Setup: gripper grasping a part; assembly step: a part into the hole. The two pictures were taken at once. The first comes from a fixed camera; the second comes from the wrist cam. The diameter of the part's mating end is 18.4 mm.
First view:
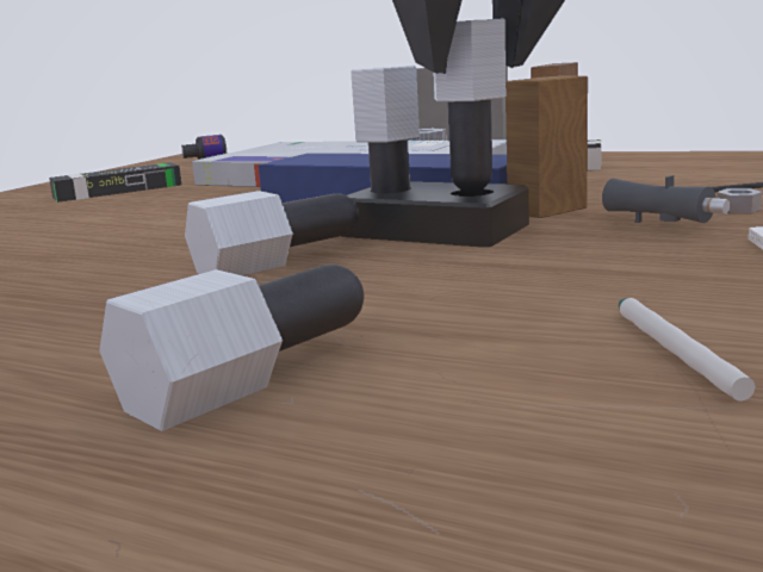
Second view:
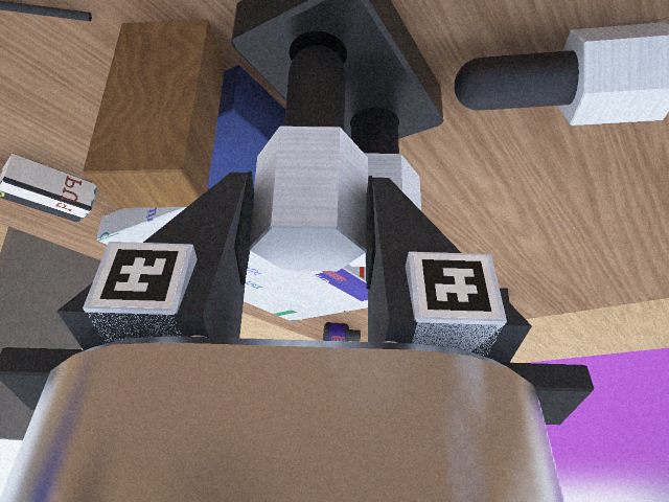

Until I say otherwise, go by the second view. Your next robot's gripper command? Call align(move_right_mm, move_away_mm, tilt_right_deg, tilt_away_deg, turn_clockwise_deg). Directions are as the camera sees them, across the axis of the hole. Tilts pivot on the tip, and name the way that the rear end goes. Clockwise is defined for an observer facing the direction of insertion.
align(-0.1, 0.0, 0, 0, 0)
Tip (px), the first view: (471,192)
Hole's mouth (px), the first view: (472,192)
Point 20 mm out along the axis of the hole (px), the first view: (470,146)
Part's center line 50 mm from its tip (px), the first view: (468,75)
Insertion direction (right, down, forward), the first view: [0.07, 0.96, 0.27]
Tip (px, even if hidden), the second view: (318,54)
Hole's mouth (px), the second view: (318,54)
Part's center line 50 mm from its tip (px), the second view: (311,184)
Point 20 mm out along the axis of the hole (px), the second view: (315,102)
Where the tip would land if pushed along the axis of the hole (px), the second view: (318,54)
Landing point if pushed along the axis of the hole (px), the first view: (471,192)
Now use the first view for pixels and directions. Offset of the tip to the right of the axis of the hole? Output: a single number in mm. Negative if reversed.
-0.1
